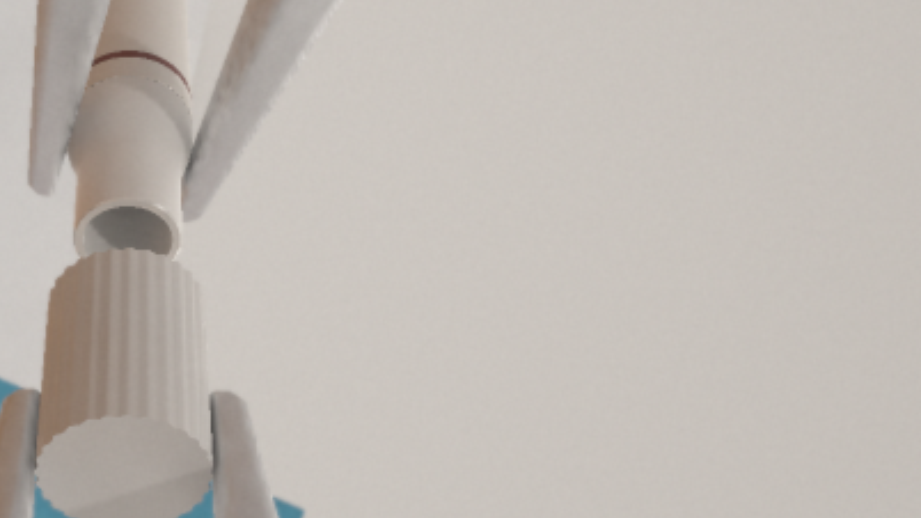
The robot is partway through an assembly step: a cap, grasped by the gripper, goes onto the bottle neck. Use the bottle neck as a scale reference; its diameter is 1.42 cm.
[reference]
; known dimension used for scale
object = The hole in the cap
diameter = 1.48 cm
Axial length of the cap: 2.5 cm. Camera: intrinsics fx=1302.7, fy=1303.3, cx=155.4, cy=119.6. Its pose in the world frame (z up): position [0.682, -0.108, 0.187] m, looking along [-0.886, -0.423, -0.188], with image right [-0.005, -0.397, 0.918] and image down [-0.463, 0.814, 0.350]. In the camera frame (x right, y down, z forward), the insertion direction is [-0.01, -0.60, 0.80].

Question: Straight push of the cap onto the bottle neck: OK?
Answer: Yes. It's lined up and straight, so push it straight on.
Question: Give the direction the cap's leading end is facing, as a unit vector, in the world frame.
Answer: [-0.43, -0.82, -0.37]
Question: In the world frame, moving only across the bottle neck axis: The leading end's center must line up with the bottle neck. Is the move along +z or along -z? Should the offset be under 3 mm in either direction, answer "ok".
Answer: ok
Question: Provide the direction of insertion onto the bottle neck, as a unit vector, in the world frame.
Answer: [-0.43, -0.82, -0.37]
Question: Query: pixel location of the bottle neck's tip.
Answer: [127, 240]
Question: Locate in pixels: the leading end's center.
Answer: [126, 305]
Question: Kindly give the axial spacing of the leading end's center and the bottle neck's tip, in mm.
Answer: 12 mm
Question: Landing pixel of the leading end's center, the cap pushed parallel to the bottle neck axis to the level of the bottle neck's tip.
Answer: [127, 240]
